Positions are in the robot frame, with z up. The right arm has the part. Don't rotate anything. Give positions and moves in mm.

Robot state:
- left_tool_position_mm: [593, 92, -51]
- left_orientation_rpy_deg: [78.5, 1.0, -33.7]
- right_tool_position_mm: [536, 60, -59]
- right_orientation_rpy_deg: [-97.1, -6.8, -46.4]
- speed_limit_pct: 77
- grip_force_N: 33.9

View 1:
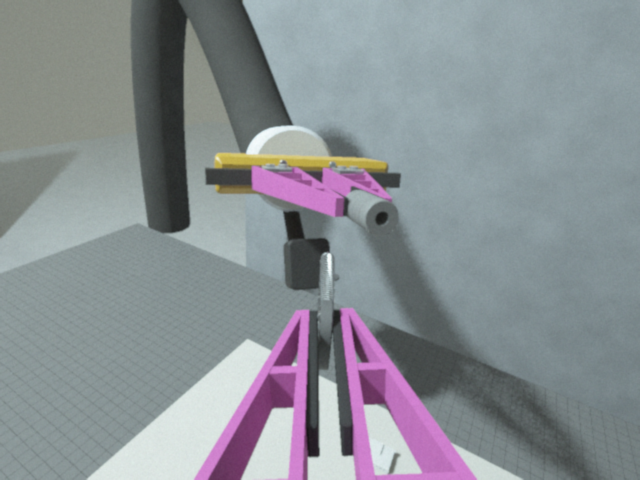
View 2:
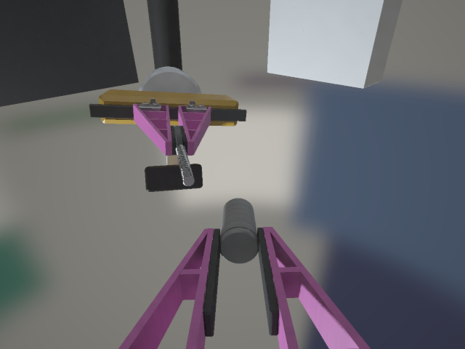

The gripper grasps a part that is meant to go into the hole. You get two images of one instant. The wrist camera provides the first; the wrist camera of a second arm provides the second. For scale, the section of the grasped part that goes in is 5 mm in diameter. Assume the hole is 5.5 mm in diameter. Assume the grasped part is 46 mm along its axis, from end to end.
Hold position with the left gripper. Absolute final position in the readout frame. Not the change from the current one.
[593, 92, -51]
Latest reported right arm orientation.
[-97.1, -6.8, -46.4]
